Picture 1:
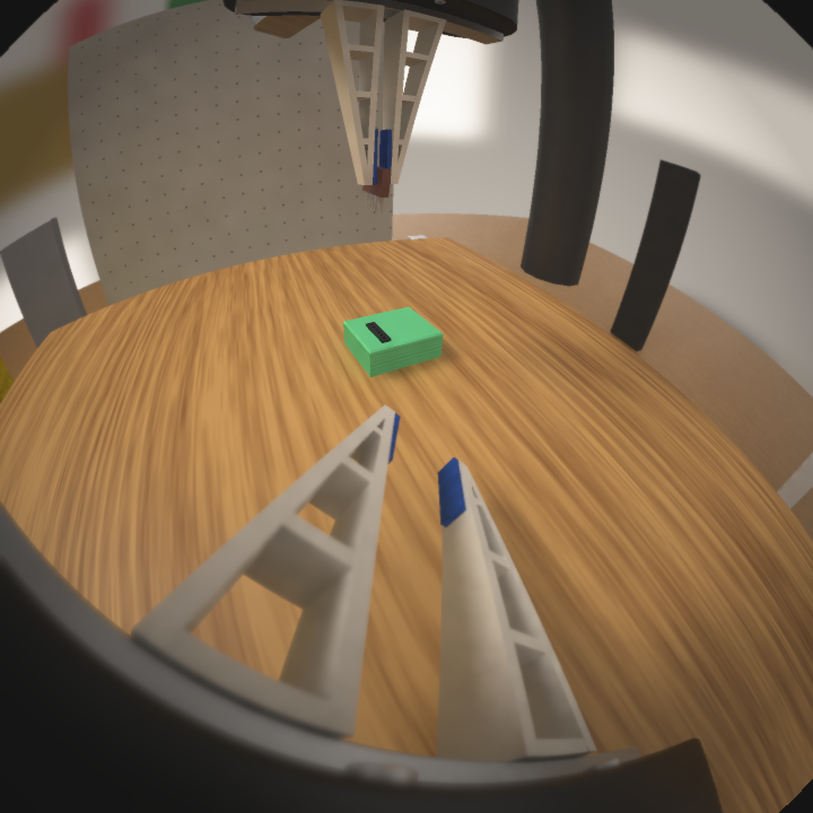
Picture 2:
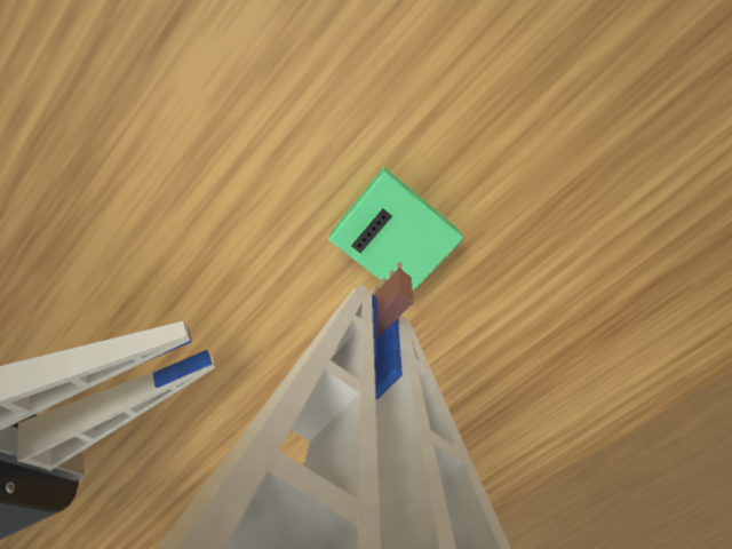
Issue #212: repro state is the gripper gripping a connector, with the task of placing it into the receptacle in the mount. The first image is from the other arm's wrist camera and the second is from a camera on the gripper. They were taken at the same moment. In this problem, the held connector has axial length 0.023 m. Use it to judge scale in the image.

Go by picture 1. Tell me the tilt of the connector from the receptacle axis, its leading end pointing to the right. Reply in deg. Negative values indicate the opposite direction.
-3

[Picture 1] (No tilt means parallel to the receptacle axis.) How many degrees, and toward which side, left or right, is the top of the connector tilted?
3 degrees, right

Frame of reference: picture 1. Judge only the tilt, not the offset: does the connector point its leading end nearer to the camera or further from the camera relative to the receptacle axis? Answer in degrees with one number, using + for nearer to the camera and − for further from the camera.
-3

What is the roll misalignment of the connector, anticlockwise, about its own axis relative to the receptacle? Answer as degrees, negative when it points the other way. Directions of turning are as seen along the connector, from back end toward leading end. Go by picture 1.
0

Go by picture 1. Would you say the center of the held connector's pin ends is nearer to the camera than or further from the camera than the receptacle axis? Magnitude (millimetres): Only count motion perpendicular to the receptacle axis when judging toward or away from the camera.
Further, 6 mm
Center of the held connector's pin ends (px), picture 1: (373, 210)
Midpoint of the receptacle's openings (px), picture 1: (377, 330)
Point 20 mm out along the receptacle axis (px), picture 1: (377, 300)
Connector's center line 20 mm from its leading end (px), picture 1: (376, 173)
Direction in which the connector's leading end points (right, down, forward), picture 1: [-0.11, 0.68, 0.72]
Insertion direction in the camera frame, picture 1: [-0.05, 0.72, 0.69]
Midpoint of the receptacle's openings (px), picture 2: (371, 231)
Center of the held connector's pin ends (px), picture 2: (380, 283)
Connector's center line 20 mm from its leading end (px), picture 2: (378, 319)
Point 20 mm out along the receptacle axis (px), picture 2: (370, 245)
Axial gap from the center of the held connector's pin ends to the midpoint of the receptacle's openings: 70 mm
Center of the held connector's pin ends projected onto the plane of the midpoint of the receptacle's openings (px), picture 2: (380, 222)
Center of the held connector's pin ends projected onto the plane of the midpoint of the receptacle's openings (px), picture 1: (374, 326)

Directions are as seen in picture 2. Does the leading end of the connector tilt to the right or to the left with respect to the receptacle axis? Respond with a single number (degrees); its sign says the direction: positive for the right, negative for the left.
+1

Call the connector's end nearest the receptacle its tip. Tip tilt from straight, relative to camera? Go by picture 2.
5° toward the camera.

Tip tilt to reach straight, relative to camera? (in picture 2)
5° away from the camera.
